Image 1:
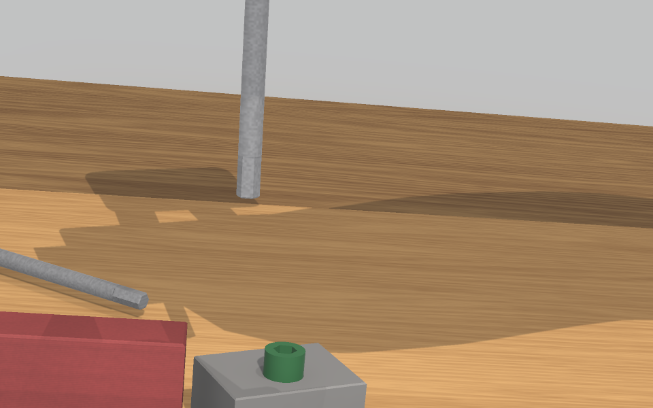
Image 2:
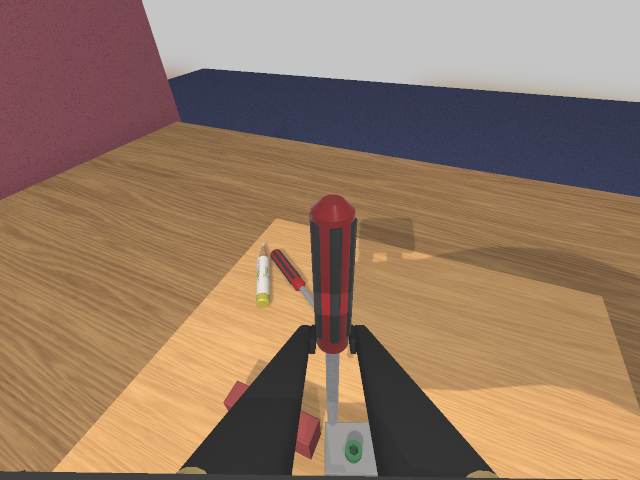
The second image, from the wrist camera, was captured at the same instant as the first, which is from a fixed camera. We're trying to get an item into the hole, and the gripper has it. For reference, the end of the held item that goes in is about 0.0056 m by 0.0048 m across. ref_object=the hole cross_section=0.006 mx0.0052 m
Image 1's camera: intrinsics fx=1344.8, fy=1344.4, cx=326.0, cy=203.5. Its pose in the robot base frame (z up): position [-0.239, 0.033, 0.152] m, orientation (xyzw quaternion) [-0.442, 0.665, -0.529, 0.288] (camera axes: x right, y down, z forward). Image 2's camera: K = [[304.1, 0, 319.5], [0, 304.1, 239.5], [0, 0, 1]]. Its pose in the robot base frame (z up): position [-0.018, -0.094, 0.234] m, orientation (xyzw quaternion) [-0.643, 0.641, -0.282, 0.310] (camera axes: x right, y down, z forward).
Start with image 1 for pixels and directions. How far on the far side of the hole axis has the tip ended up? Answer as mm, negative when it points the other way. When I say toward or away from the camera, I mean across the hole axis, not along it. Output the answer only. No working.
-3.4
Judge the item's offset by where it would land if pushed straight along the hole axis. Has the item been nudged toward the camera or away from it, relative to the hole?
Toward it
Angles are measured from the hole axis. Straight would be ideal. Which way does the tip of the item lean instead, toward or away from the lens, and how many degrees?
Toward the lens, 4°
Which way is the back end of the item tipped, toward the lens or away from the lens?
Away from the lens
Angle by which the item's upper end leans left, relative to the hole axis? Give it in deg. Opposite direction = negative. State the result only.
1
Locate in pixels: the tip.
[247, 196]
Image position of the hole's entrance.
[285, 349]
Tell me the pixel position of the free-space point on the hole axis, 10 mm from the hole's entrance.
[288, 311]
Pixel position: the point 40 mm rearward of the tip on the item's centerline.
[255, 26]
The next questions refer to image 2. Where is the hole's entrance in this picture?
[353, 449]
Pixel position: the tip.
[332, 420]
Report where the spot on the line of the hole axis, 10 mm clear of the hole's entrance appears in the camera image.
[354, 444]
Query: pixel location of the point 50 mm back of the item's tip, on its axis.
[332, 364]
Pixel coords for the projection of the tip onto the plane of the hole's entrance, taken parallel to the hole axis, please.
[332, 445]
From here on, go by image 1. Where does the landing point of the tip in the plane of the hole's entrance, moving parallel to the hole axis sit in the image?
[236, 351]
